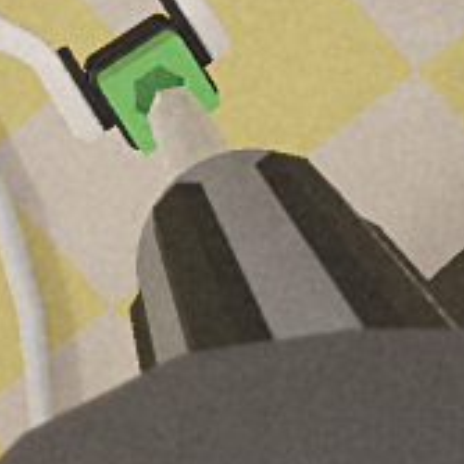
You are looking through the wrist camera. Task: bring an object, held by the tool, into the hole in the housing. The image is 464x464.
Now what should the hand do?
Twist the object 23° counterclockwise, as seen from its rear end. Then slide it straight in.
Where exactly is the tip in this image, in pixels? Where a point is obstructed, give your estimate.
(174, 111)
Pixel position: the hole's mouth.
(161, 95)
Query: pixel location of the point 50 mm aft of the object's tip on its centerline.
(209, 183)
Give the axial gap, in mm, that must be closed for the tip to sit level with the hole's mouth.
Unclear from nearly end-on: roughly 11 to 37 mm. A side view would help.
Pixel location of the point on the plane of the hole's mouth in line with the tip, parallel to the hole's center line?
(161, 94)
